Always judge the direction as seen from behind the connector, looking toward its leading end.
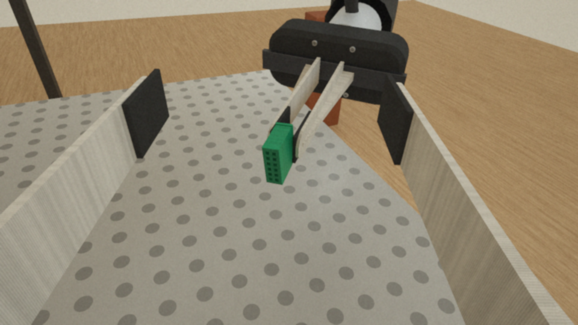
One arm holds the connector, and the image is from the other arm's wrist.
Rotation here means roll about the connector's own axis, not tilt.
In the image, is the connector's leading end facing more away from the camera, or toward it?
toward

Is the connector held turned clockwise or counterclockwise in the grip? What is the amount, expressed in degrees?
clockwise, 5°

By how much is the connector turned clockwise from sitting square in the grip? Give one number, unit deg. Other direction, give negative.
+5
